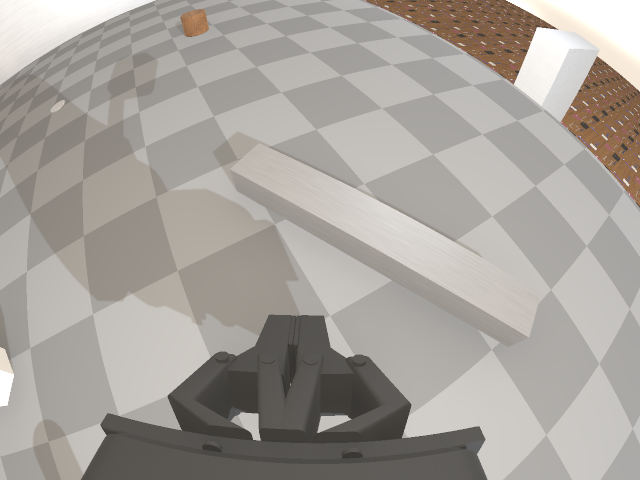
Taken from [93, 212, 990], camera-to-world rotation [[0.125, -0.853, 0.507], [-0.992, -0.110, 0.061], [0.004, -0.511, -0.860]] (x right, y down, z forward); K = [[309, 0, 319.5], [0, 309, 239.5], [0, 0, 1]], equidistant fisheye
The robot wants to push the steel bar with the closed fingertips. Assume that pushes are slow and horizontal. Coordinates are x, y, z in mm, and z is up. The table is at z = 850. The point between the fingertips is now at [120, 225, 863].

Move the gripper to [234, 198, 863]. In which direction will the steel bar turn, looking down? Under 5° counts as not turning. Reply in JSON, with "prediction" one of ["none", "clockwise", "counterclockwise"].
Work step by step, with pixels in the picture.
The push goes from [296, 335] to [371, 150].
In the picture, it goes mostly up.
The center of mass is at [379, 237].
The push's line passes left of the center of mass.
Pushing up, left of the center of mass, turns it clockwise.
Answer: {"prediction": "clockwise"}

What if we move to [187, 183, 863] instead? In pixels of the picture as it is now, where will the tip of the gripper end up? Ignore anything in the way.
[398, 215]

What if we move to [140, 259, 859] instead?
[232, 285]

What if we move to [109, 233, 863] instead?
[273, 358]

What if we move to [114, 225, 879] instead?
[291, 342]
